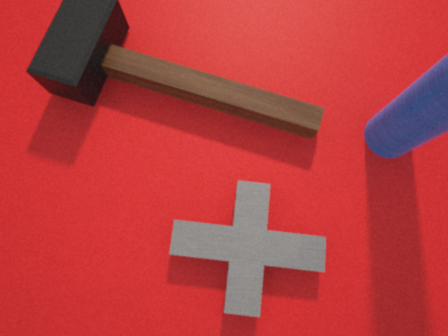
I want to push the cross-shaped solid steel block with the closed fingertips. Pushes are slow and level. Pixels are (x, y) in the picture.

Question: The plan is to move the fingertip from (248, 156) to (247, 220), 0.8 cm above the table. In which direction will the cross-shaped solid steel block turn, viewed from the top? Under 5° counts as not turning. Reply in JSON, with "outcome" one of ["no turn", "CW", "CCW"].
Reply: {"outcome": "no turn"}
